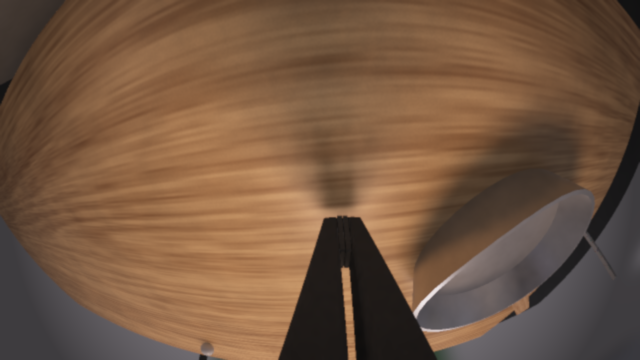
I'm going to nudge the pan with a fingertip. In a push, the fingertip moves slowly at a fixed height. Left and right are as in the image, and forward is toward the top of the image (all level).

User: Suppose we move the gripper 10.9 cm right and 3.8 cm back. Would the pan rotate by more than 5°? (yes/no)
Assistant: no

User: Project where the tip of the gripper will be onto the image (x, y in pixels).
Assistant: (484, 252)

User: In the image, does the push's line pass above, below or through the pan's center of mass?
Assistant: Through it

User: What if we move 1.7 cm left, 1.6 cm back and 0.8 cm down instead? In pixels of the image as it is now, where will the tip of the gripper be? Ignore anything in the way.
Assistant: (307, 233)
